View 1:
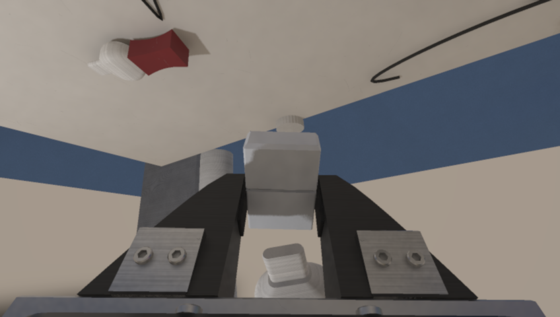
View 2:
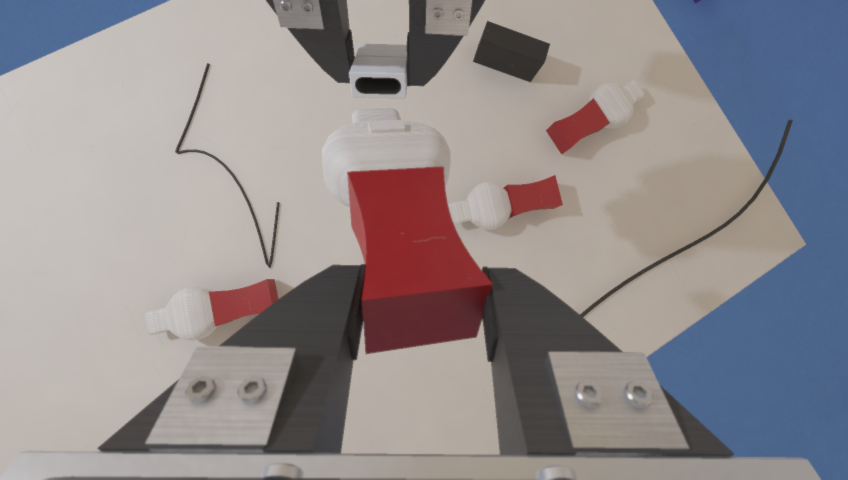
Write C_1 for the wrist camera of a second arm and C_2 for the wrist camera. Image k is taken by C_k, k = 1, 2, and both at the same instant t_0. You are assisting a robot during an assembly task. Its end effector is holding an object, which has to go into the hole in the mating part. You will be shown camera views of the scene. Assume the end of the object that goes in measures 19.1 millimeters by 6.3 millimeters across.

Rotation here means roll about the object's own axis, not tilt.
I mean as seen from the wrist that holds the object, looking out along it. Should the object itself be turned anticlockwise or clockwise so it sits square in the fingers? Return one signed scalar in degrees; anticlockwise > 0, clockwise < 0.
3.3
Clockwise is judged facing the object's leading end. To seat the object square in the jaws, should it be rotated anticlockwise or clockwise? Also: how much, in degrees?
Clockwise, 3.3°
